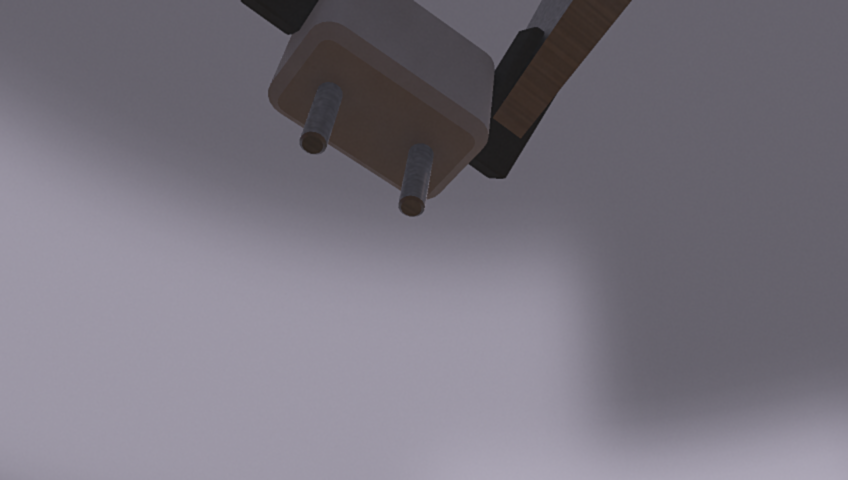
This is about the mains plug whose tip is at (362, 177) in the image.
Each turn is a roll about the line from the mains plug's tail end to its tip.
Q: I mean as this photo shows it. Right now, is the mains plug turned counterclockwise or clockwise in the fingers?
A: Counterclockwise
